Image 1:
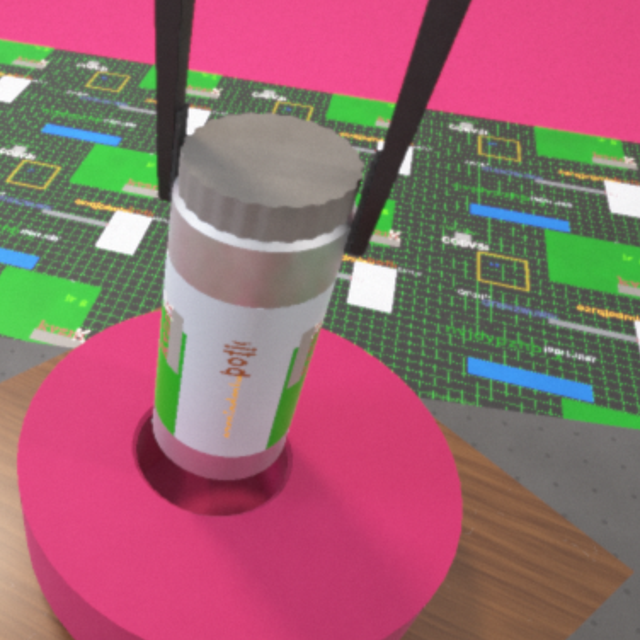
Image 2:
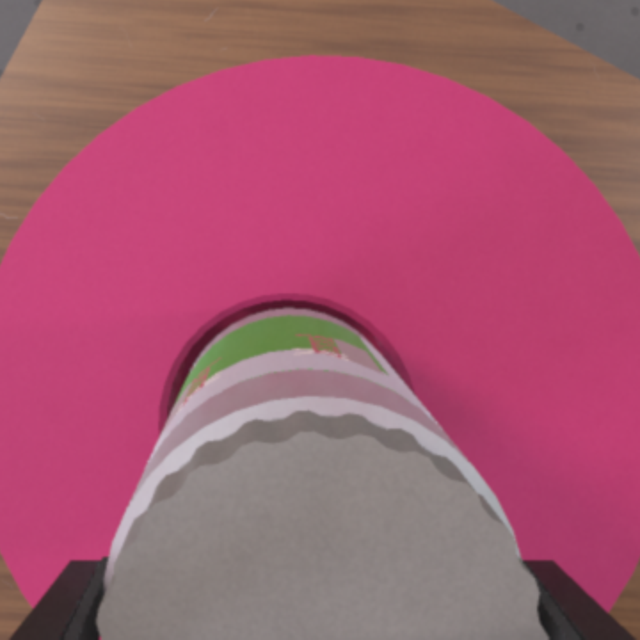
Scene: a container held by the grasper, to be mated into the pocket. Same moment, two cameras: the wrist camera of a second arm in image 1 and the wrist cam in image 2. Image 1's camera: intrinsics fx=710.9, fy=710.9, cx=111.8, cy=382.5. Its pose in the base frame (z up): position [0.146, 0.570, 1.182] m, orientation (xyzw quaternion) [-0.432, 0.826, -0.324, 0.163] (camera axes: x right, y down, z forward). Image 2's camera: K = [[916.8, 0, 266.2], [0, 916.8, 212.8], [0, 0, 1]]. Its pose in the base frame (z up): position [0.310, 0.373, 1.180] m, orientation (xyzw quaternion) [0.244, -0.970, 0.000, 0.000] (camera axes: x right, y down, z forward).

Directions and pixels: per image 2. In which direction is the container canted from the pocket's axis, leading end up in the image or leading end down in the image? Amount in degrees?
0°
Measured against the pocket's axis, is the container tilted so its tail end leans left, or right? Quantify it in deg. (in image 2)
0°
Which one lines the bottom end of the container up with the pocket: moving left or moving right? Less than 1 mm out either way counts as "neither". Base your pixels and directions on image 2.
neither
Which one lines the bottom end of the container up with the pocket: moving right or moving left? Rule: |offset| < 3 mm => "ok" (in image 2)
ok
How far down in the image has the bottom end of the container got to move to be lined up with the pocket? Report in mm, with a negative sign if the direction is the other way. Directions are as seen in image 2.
4
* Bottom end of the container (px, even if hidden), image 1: [218, 428]
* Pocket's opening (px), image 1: [211, 448]
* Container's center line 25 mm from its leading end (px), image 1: [225, 390]
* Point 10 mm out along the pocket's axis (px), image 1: [214, 434]
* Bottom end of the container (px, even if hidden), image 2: [289, 417]
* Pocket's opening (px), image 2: [288, 423]
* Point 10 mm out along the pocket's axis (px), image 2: [289, 431]
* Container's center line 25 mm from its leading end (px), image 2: [293, 440]
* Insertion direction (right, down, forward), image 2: [0.00, 0.00, 1.00]
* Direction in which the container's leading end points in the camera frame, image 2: [0.00, 0.00, 1.00]
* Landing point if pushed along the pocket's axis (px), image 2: [288, 408]
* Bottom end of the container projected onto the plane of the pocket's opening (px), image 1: [215, 442]
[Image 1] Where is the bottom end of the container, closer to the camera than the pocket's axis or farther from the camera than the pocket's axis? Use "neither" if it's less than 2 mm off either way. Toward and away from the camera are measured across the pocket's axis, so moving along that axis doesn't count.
Farther
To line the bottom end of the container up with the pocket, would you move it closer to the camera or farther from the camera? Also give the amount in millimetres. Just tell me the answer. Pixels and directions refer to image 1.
4 mm closer
